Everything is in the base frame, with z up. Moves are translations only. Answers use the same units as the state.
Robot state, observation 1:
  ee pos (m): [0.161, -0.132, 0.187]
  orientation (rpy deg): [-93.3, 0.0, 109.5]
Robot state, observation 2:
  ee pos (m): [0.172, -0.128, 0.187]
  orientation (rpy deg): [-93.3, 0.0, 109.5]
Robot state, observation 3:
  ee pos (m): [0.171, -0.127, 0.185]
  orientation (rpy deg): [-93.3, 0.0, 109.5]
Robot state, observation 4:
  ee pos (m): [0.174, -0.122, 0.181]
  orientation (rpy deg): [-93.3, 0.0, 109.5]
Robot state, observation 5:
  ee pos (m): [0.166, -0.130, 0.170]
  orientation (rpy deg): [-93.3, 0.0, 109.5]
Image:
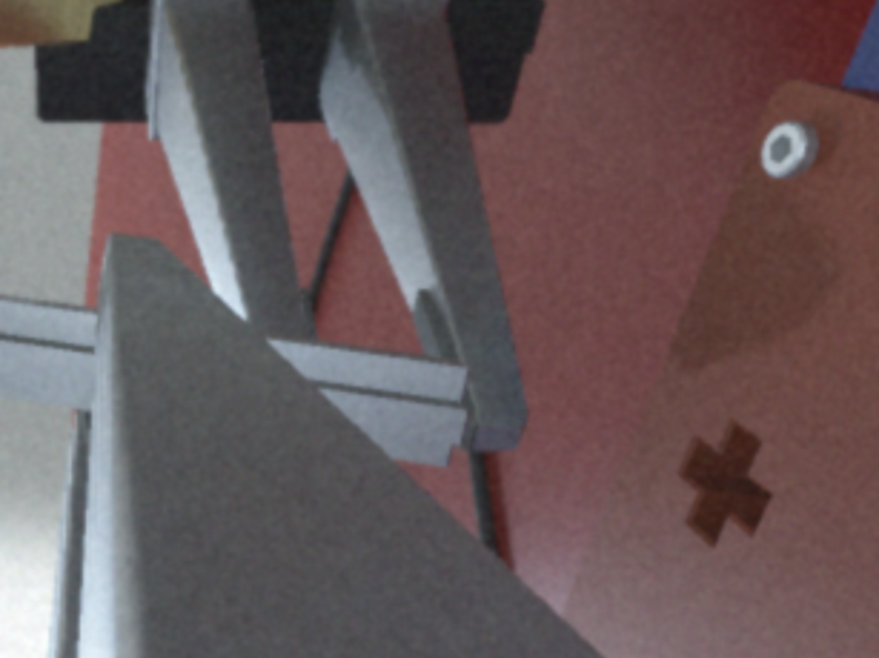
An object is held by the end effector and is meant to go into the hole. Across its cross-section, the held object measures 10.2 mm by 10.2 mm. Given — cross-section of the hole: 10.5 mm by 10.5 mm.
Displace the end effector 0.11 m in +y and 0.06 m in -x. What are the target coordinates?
[0.106, -0.020, 0.170]
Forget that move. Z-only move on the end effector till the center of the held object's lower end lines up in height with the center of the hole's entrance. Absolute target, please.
[0.166, -0.130, 0.151]
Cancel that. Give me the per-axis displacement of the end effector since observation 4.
[-0.008, -0.008, -0.011]
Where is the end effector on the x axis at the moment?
0.166
